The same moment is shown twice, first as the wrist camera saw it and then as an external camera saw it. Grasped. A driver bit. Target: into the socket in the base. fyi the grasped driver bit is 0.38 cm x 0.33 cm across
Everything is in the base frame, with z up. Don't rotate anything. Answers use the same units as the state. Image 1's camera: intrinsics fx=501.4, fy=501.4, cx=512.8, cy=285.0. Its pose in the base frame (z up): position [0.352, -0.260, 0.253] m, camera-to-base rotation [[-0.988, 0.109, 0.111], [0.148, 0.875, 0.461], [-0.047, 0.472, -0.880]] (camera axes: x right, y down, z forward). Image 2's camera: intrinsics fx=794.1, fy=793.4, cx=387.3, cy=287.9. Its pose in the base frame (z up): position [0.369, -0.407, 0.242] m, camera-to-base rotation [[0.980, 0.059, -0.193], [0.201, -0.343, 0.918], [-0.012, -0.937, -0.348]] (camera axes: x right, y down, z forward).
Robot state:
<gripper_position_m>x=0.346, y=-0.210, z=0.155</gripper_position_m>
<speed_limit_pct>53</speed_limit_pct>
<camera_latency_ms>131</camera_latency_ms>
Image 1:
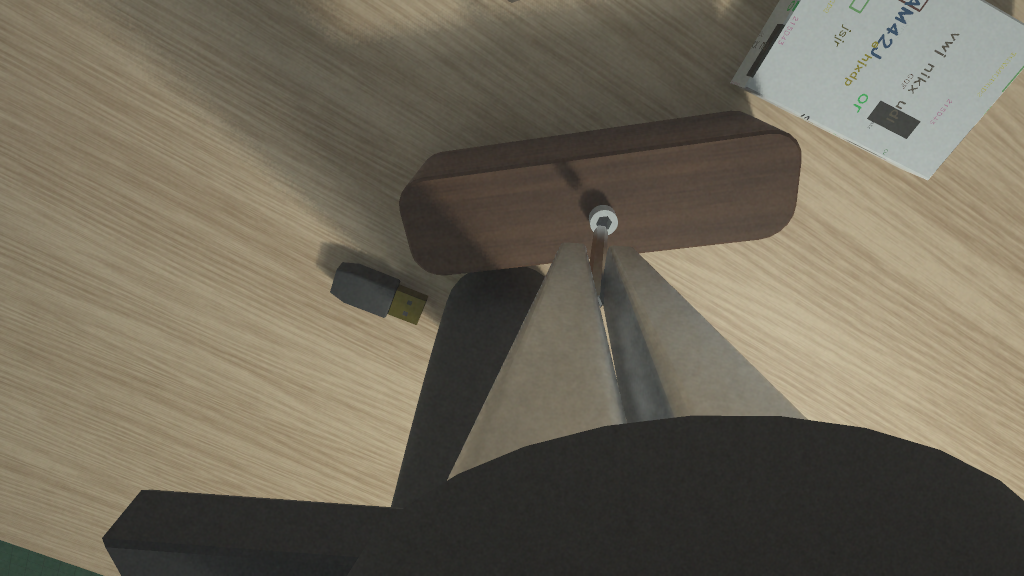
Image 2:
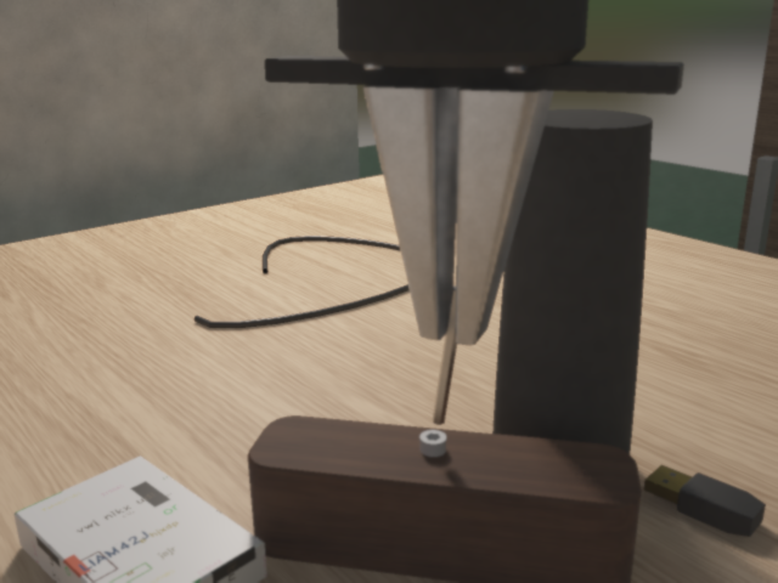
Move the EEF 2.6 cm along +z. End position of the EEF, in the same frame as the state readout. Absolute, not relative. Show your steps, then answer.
Now at x=0.346, y=-0.210, z=0.155
Move by x=0.000, y=0.000, z=0.026
x: 0.346 + 0.000 = 0.346
y: -0.210 + 0.000 = -0.210
z: 0.155 + 0.026 = 0.181
Final answer: x=0.346, y=-0.210, z=0.181
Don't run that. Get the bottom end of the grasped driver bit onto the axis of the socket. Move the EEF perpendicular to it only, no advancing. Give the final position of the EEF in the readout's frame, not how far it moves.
x=0.345, y=-0.210, z=0.155
